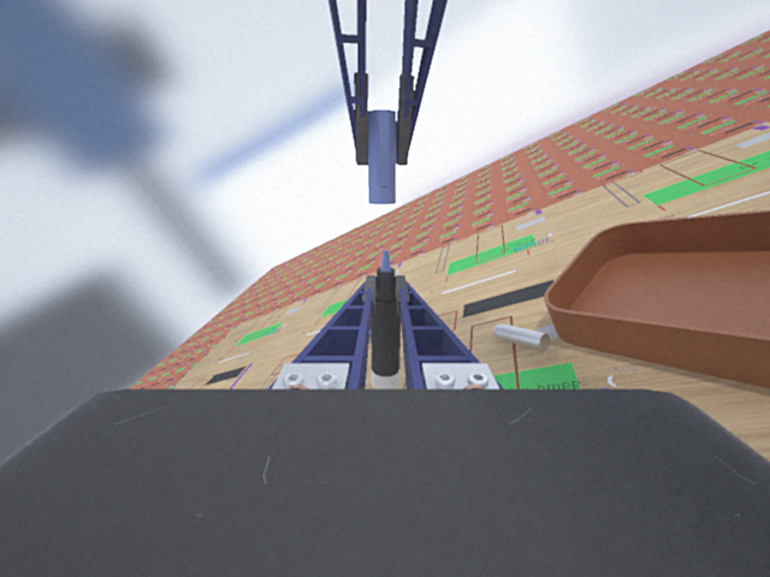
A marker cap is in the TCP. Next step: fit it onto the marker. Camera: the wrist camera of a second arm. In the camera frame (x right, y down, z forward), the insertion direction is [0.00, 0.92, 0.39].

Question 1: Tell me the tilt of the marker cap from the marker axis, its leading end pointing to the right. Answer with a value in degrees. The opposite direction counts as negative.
+1
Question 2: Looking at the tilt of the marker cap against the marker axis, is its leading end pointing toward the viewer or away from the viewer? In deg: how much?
3 deg toward
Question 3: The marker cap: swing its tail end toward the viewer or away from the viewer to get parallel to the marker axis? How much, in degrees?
3 deg toward
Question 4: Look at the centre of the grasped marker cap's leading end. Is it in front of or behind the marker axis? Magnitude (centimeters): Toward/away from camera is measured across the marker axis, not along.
Unclear from this view: somewhere between 0.50 cm in front and 0.50 cm behind. A closer look or another angle would help.
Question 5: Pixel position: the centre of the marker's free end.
[385, 251]
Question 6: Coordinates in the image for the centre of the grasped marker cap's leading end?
[382, 203]
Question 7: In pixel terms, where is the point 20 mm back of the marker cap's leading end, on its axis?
[381, 162]
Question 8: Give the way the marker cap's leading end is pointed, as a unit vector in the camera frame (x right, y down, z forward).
[0.01, 0.94, 0.34]
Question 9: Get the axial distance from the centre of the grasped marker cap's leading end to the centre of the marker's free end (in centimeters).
2.58
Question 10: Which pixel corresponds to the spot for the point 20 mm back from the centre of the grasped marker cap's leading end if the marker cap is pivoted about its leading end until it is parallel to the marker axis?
[382, 162]
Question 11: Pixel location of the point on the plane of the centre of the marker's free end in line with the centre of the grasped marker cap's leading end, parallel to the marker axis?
[382, 251]
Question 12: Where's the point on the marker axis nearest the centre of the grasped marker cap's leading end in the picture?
[386, 203]
